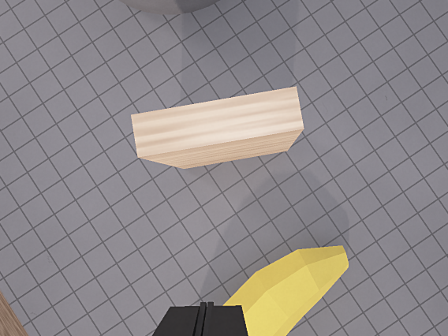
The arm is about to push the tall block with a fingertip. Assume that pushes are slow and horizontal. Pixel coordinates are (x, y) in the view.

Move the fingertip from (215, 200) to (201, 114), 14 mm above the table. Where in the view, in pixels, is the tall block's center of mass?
(227, 137)

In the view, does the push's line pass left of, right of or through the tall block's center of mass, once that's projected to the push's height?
Left of it

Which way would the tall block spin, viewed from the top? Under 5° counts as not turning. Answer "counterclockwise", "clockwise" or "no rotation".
clockwise
